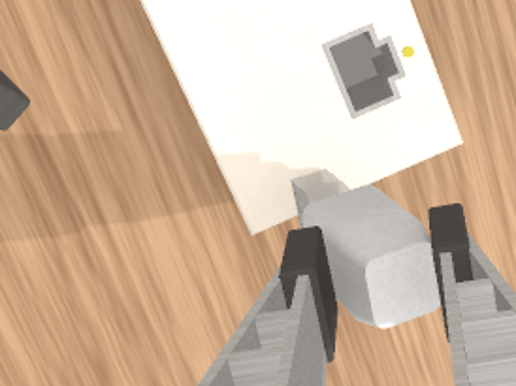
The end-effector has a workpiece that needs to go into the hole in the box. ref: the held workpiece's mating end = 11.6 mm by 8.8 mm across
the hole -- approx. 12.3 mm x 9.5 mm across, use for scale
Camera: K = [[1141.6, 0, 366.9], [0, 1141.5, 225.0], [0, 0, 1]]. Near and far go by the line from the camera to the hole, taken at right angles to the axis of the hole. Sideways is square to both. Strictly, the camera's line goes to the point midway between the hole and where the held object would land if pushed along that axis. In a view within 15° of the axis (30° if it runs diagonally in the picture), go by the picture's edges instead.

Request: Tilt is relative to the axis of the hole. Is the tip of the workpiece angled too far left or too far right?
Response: Too far left
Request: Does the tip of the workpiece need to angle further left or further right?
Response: Further right
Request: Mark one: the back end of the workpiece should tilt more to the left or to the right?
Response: left
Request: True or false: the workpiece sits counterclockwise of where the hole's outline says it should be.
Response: False.
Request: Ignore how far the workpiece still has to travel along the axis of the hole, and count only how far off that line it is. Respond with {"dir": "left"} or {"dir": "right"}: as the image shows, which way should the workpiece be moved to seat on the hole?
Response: {"dir": "right"}
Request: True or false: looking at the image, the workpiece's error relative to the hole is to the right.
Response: False
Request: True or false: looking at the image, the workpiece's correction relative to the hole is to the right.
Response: True
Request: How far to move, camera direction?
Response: 16.6 mm toward the camera.
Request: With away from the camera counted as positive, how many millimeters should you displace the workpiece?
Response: -16.6 mm
